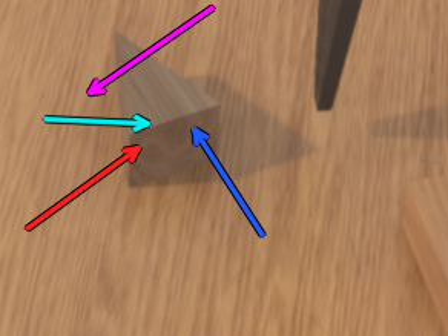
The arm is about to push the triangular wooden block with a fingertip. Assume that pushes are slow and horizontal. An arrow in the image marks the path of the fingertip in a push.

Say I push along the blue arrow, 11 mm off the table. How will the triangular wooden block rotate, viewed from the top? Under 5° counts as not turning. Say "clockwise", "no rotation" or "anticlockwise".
anticlockwise
